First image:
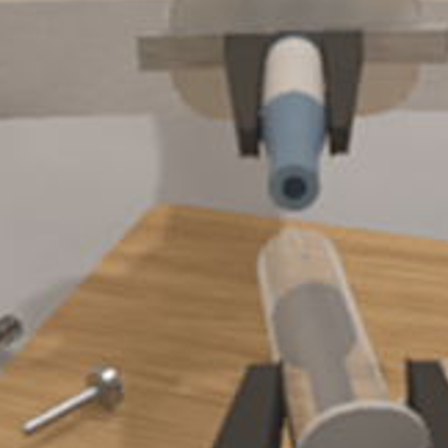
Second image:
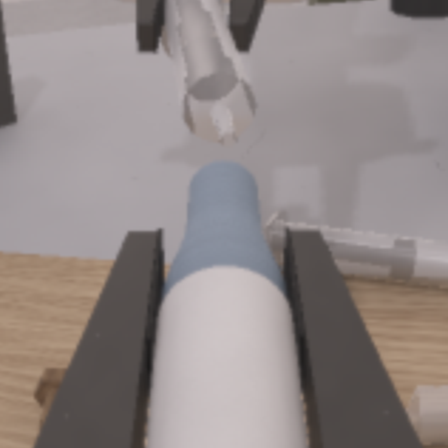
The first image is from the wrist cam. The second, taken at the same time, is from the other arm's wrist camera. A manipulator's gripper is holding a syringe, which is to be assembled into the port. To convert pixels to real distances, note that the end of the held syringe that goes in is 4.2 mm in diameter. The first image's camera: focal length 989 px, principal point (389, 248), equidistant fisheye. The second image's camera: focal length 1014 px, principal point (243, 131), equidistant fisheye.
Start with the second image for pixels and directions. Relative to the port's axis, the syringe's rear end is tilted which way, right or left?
left

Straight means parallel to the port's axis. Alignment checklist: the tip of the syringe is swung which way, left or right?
right

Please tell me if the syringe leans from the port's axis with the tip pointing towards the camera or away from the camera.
away

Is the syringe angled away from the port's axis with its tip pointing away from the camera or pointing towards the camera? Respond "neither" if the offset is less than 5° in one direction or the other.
neither
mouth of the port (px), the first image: (294, 188)
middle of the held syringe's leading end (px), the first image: (289, 232)
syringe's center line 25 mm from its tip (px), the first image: (302, 281)
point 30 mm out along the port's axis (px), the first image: (294, 243)
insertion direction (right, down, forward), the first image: [-0.09, -0.45, 0.89]
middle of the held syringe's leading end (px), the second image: (228, 139)
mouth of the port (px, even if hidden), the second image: (223, 192)
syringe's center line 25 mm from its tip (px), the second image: (215, 96)
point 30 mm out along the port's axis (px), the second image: (222, 134)
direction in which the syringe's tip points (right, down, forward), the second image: [0.13, 0.39, -0.91]
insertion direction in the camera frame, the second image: [0.02, 0.35, -0.94]
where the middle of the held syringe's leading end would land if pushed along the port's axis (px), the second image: (229, 189)
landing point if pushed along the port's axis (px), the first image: (289, 186)

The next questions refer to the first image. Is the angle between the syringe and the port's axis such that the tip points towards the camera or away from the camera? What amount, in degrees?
3° away

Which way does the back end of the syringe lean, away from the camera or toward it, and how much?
Toward the camera, 3 degrees.
